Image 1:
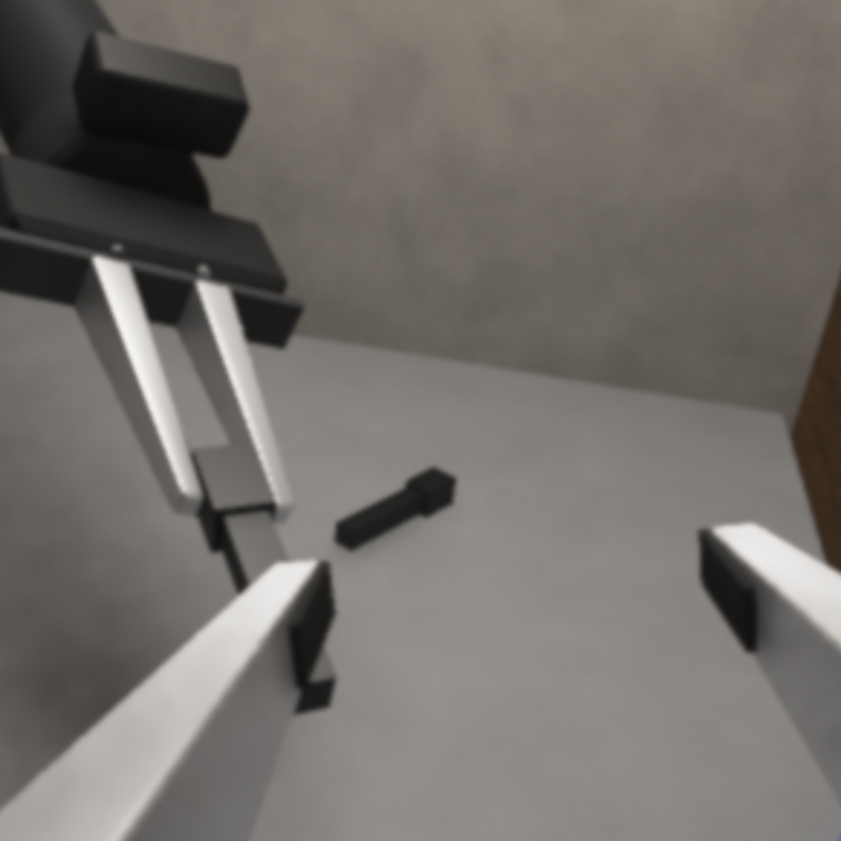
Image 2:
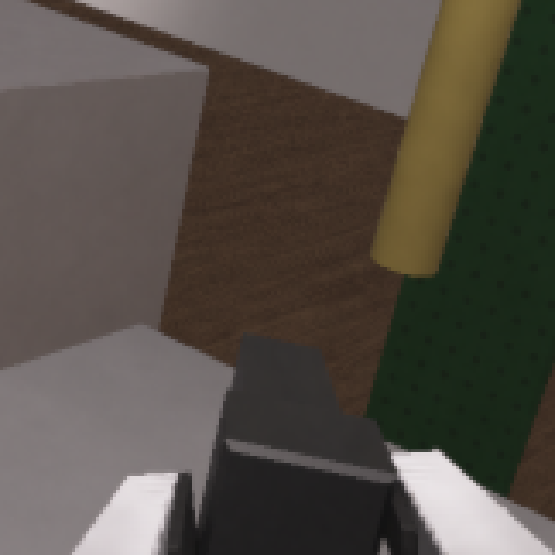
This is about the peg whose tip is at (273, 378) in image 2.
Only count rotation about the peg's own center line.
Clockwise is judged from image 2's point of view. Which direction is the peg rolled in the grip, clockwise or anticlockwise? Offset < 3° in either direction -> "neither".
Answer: Clockwise
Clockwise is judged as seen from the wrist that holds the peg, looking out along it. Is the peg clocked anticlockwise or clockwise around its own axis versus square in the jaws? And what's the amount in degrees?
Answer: Clockwise, 17°
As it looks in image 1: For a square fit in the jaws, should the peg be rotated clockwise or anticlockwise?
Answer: Clockwise
